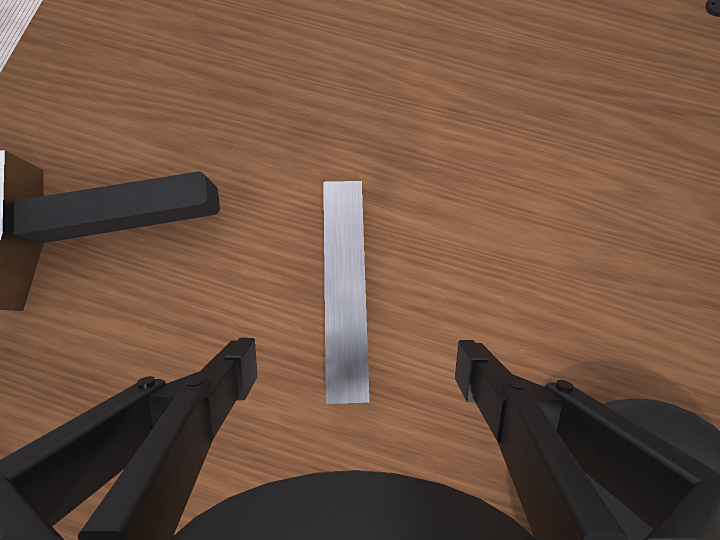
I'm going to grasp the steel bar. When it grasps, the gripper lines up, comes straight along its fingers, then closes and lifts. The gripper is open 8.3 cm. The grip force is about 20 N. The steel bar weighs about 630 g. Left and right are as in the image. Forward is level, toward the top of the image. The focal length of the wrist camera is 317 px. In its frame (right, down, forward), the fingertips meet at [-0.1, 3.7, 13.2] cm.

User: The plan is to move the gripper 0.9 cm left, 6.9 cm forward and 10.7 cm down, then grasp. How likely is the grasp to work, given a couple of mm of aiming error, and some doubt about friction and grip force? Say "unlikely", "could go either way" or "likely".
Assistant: could go either way
